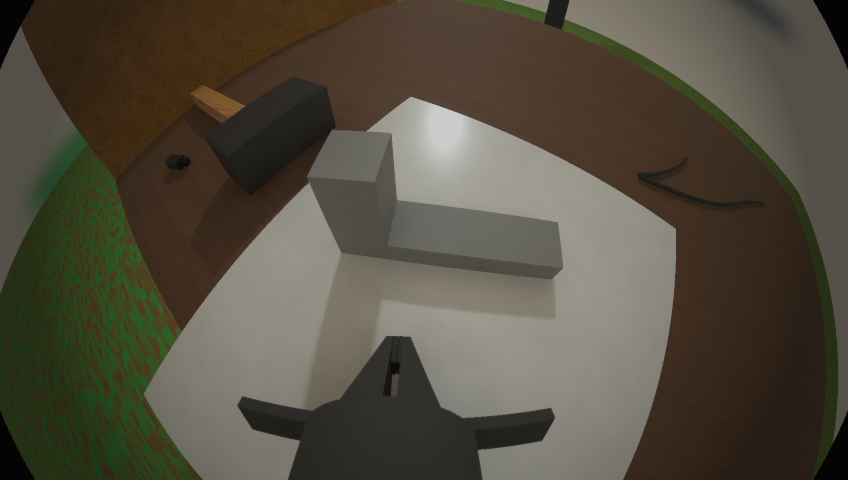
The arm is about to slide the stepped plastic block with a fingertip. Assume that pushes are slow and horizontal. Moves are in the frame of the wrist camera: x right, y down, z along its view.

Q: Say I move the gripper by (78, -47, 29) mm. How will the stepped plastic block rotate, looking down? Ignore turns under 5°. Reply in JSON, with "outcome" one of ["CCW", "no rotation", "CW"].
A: {"outcome": "CCW"}
